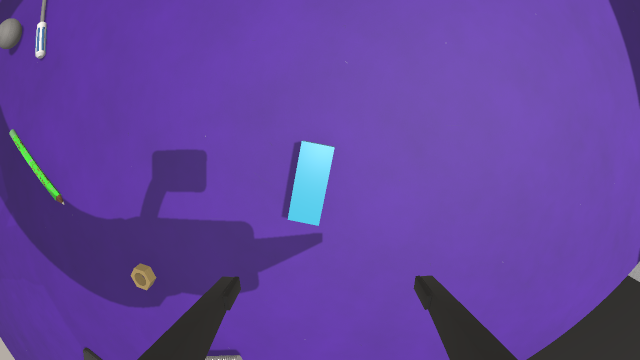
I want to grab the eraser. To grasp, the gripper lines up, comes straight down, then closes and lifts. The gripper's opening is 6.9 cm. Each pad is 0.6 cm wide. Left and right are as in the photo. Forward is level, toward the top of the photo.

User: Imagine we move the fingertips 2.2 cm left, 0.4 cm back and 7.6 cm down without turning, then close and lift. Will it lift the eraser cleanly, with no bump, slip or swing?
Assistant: No
